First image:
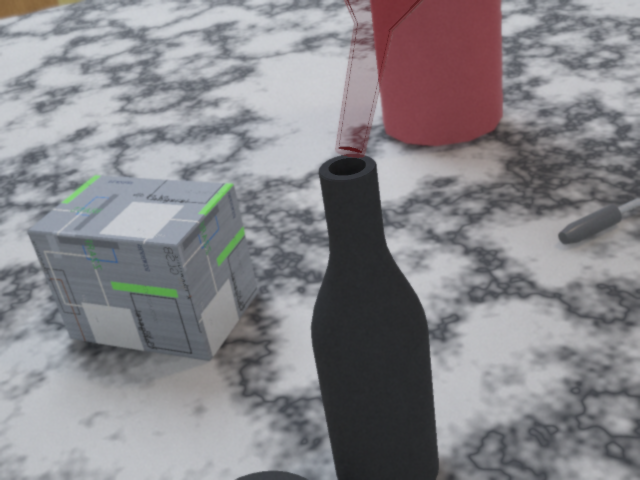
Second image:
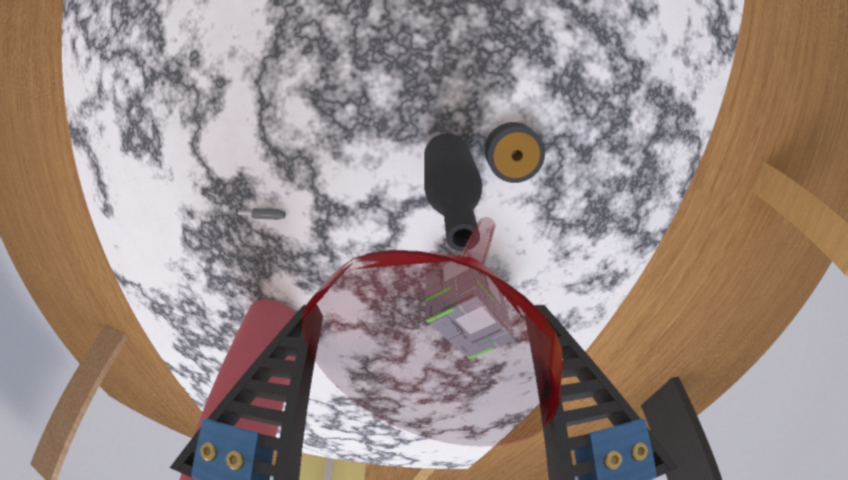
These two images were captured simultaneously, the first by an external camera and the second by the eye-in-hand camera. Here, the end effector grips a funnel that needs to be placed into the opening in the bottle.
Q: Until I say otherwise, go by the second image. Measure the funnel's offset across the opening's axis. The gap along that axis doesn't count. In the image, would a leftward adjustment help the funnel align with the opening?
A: Yes
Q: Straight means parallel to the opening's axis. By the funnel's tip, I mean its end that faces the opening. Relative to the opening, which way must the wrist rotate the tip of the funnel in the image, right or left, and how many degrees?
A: Left, 19 degrees
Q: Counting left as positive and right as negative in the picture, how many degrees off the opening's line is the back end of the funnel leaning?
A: 19°
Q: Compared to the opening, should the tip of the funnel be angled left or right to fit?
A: Left.
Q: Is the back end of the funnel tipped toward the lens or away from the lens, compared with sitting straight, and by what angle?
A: Toward the lens, 7°
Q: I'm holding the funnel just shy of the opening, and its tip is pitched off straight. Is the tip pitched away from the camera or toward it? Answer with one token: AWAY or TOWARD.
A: AWAY
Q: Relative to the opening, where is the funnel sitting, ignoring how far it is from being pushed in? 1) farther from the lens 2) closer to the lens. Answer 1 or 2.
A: 2
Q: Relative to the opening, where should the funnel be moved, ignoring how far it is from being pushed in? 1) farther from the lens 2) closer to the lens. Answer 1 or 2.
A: 1
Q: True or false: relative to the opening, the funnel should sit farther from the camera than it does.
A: True
